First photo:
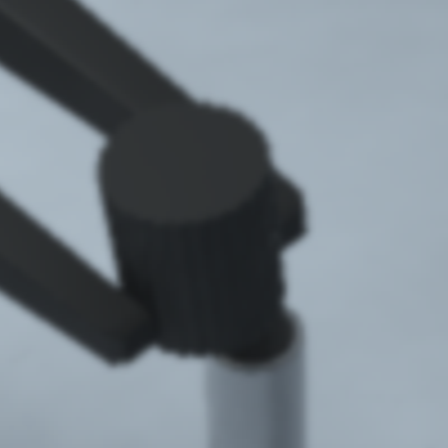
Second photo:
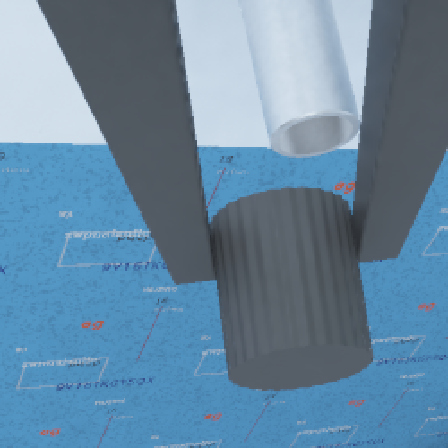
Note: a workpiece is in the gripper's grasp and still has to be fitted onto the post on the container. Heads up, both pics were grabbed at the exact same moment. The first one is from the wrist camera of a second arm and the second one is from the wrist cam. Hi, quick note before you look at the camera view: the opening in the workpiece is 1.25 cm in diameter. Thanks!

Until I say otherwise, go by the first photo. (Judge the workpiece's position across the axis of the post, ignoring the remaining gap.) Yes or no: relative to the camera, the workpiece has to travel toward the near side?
No

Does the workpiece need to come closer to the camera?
No.

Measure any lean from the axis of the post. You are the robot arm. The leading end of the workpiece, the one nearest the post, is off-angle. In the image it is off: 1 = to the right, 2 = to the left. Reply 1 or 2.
1

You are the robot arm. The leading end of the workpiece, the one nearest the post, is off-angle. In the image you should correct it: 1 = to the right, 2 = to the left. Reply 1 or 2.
2

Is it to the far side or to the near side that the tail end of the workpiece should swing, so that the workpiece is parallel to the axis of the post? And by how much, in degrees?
far side, 2°

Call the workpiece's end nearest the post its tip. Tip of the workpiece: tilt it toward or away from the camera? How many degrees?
Toward, 2°
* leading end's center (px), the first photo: (204, 297)
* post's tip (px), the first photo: (253, 333)
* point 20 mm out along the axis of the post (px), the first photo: (247, 194)
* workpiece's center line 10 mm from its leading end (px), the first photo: (194, 228)
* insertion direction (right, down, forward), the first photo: [0.01, 0.61, 0.79]
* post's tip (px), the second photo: (315, 135)
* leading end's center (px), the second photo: (280, 218)
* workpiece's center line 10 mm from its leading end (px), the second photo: (290, 295)
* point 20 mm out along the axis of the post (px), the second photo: (349, 285)
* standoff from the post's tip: 10 mm
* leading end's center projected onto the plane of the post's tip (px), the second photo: (264, 145)
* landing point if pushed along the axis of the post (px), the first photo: (209, 363)
